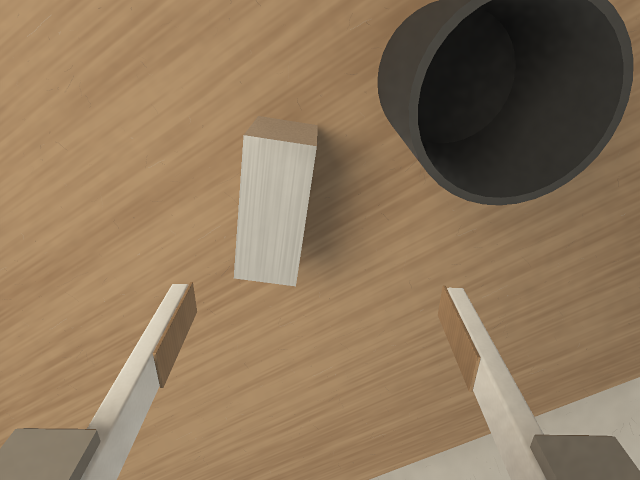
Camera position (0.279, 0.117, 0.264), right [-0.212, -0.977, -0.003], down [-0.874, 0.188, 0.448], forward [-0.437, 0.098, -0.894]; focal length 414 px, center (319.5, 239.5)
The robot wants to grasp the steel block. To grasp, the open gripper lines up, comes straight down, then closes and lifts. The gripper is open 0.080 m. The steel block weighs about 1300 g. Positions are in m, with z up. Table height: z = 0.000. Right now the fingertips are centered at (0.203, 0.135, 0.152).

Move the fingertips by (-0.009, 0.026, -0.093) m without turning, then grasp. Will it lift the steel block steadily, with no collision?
No.

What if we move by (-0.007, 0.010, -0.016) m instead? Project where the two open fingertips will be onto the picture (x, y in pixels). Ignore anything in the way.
(189, 292) and (404, 295)

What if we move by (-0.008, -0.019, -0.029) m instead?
(269, 262) and (472, 265)

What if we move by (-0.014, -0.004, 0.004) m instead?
(216, 335) and (457, 339)

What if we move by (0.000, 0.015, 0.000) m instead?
(152, 304) and (394, 308)

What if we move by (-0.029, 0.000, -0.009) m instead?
(228, 344) and (440, 347)

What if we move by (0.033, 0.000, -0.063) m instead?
(209, 150) and (395, 152)
